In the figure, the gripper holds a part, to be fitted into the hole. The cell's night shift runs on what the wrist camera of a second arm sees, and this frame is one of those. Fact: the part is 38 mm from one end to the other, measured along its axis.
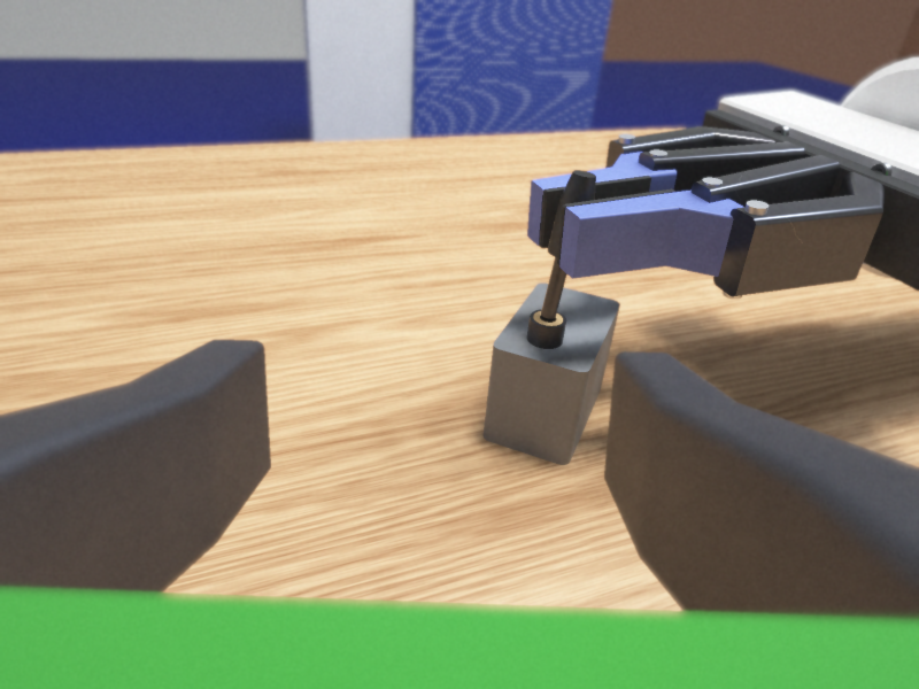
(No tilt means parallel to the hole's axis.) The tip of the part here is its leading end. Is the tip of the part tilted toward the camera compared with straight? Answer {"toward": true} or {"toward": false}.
{"toward": true}
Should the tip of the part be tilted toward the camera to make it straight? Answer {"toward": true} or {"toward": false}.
{"toward": false}
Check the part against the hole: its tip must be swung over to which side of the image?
Right
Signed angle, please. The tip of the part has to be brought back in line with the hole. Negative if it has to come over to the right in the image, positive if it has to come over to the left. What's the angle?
-5°
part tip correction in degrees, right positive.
5
